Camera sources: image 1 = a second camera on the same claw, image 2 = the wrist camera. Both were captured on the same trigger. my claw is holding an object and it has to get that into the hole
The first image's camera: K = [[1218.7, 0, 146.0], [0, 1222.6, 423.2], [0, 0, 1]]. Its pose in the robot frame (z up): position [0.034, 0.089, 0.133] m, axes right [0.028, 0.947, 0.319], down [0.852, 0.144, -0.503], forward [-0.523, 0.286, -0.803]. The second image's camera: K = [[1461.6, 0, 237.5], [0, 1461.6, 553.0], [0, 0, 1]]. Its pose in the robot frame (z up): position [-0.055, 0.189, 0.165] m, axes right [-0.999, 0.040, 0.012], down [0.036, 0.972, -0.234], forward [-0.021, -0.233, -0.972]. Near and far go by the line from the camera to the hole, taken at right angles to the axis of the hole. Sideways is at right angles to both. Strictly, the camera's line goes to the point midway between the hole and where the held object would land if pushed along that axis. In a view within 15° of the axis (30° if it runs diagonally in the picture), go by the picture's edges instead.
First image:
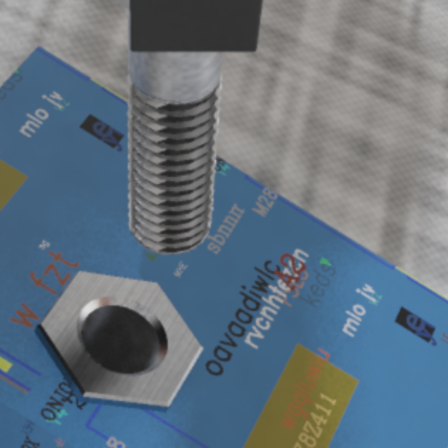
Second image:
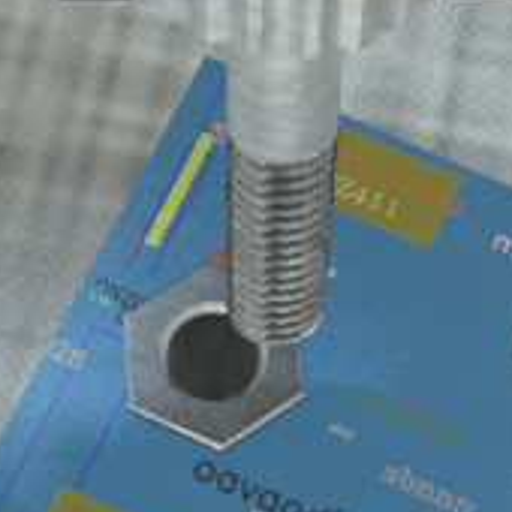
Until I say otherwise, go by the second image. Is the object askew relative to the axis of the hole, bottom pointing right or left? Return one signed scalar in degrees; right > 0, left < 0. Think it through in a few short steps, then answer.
Bottom at (275, 310)
30 mm back along its center line: (284, 70)
If it were straight, that would be at (289, 164)
The difference has a component of 6.9 px left
At about 12.16 px/mm, that's 6.9 / 12.16 = 0.6 mm
Its back end leans asin(0.6 / 30) = 1° that way, so its bottom points right
Final answer: 1
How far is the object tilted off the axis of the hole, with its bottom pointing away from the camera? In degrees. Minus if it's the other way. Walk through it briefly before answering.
If it were straight, the object would be seen about 23° from end-on
It's seen about 41° from end-on
Its back end leans 41 - 23 = 18° away from the camera, so its bottom points towards the camera
Final answer: -18
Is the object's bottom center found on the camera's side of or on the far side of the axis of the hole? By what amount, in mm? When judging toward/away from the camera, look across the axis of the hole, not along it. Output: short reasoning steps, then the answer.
The second image: bottom at (275, 310), hole at (213, 353)
The first image: bottom at (170, 225), hole at (122, 335)
Let g be the gap along the axis, d the offset away from the second image's camera, and s the offset to the right in the second image
s ≈ 6.4 mm
In the second image it looks 4.2 mm out along the axis: 0.36 g + 0.93 d - 0.05 s = 4.2
In the first image it looks 14.3 mm out along the axis: 0.64 g - 0.25 d + 0.73 s = 14.3
Solving: g = 14.7 mm, d = -0.8 mm
Final answer: 0.8 mm to the camera's side
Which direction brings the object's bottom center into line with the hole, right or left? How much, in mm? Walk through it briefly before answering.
Bottom at (275, 310), hole at (213, 353)
Gap along the axis ≈ 14.8 mm
Pushed straight in, it lands at (270, 363)
Its miss has a component of 57.4 px right
Scale that way ≈ 9.02 px/mm
Offset = 57.4 / 9.02 = 6.4 mm
Final answer: 6.4 mm left
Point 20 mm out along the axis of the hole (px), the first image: (175, 236)
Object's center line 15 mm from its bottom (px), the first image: (172, 135)
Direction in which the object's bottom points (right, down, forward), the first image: [0.00, 0.53, 0.85]
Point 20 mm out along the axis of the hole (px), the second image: (212, 278)
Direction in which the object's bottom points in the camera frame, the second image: [0.00, 0.53, 0.85]
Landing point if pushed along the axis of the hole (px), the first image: (132, 297)
